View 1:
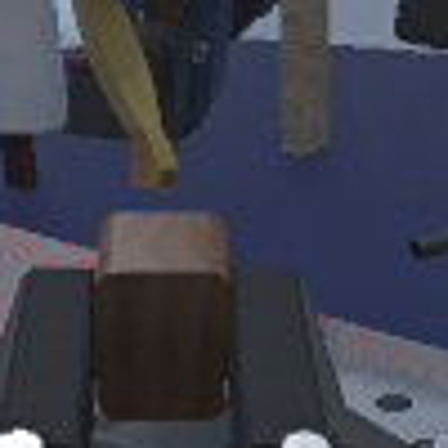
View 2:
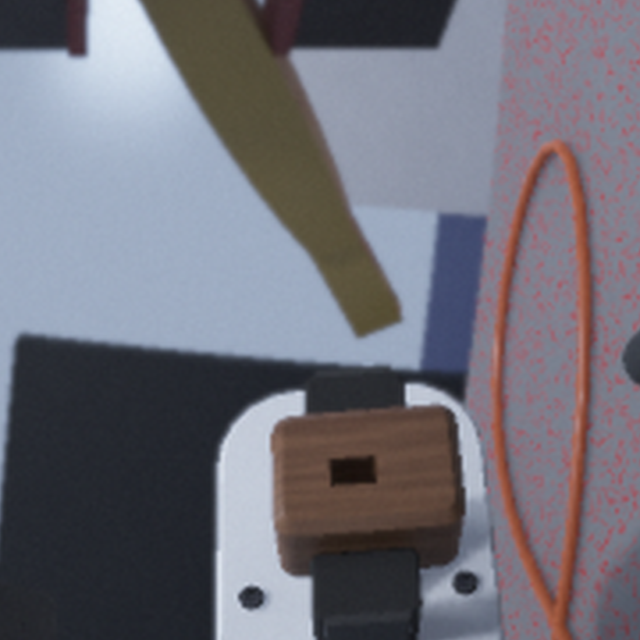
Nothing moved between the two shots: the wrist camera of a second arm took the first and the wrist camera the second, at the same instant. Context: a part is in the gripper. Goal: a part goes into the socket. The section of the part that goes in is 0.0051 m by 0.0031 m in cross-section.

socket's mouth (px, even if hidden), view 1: [168, 272]
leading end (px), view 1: [168, 178]
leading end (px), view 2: [379, 321]
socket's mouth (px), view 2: [353, 470]
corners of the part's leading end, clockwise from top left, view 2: [355, 321], [401, 303], [404, 322], [357, 340]
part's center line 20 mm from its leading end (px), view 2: [295, 170]
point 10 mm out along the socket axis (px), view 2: [352, 434]
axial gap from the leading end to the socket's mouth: 34 mm
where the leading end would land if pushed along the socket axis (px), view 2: [379, 470]
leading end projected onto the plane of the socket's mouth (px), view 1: [169, 291]
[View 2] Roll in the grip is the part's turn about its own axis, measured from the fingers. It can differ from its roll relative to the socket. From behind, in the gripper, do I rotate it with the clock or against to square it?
against
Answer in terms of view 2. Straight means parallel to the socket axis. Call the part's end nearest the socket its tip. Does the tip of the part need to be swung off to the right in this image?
No.
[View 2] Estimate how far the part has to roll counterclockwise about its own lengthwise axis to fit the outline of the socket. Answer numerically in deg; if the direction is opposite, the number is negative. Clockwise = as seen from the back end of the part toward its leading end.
-4
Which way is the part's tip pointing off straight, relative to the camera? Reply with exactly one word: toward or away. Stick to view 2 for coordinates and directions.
toward
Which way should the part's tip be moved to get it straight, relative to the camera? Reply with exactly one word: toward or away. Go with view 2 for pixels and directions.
away
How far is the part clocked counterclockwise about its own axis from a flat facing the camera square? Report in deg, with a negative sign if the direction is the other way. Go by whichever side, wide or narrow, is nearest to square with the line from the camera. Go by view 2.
-13
